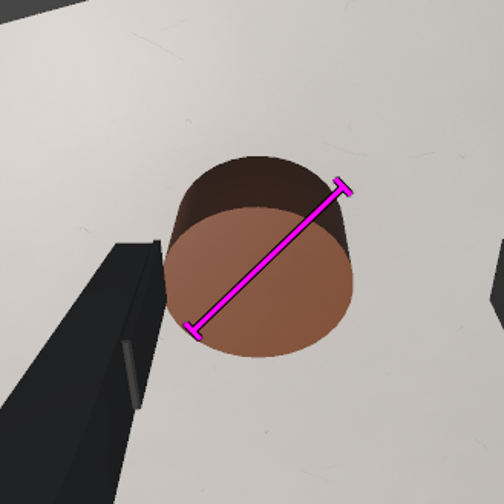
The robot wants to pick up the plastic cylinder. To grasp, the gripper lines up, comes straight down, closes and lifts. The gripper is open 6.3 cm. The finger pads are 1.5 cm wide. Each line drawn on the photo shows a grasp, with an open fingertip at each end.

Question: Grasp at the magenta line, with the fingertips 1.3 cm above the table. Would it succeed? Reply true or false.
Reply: true
